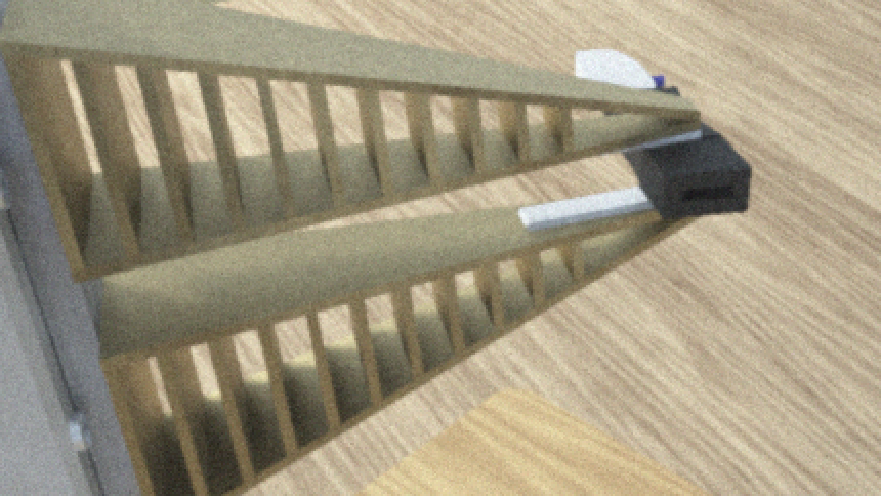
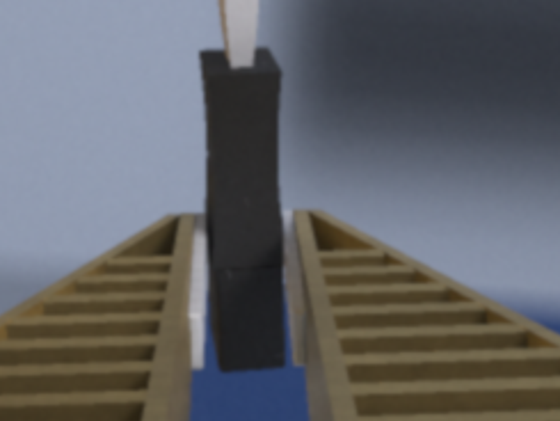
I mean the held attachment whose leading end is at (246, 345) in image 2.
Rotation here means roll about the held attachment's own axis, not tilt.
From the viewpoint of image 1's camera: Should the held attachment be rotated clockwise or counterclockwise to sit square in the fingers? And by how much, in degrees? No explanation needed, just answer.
5.8° counterclockwise

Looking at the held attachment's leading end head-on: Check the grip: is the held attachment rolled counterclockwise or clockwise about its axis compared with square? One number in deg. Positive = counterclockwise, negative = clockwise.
-5.8

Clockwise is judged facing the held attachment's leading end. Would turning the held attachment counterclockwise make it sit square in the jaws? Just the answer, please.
Yes
